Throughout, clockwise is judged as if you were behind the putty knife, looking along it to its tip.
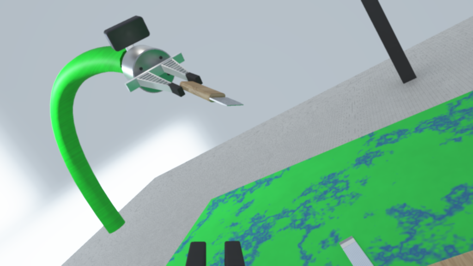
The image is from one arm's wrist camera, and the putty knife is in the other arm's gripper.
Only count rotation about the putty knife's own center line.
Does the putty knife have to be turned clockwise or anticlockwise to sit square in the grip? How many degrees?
Clockwise, 30.1 degrees
